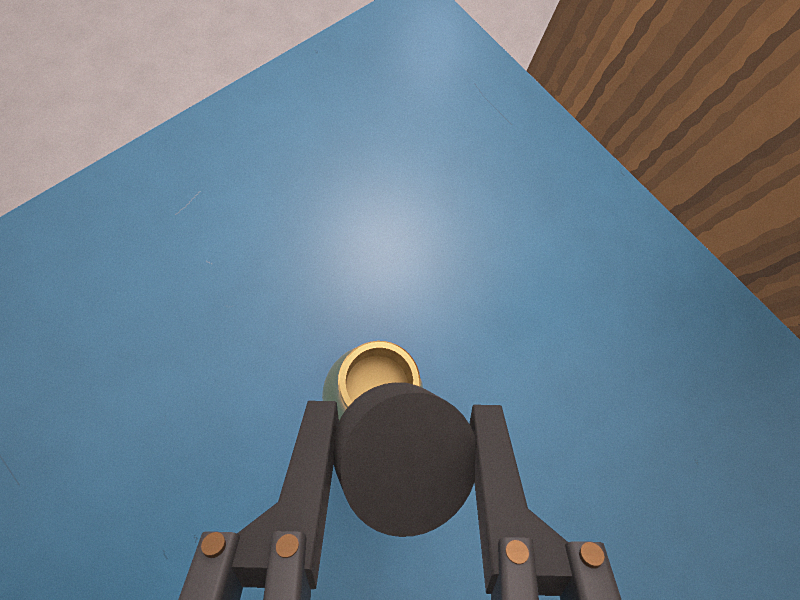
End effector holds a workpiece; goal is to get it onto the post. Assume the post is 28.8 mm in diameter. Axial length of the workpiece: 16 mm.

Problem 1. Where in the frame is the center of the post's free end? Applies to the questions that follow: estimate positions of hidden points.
(379, 380)

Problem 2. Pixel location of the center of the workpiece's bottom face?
(395, 445)

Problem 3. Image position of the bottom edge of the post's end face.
(379, 421)

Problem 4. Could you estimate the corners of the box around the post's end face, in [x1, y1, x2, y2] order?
[339, 342, 418, 421]

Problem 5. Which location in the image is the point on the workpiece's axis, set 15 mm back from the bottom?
(410, 462)

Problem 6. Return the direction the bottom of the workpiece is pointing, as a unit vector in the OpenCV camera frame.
[-0.26, 0.00, 0.97]

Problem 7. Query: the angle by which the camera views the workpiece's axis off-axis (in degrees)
22°

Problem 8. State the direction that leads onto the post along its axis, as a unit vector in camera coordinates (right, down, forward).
[-0.10, 0.28, 0.95]

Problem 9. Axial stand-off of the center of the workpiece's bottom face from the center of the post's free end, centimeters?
Unclear when looking along the axis: roughly 1.80 to 3.60 cm. A look from the side would settle it.

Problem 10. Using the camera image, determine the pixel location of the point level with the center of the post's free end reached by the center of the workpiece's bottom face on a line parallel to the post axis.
(387, 445)

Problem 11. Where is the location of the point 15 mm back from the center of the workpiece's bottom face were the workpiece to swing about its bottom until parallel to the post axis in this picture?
(400, 445)

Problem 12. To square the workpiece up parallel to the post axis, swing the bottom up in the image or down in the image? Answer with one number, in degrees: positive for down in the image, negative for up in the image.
16

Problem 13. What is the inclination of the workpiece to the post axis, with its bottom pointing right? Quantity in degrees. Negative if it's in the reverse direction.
-10

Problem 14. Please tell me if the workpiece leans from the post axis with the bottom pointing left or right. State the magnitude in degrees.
Left, 10°

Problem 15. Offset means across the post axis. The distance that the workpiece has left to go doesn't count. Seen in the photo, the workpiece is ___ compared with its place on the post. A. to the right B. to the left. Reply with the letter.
A

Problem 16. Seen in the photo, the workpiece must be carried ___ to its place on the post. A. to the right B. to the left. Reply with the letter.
B

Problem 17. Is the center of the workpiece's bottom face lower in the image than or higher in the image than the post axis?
Lower
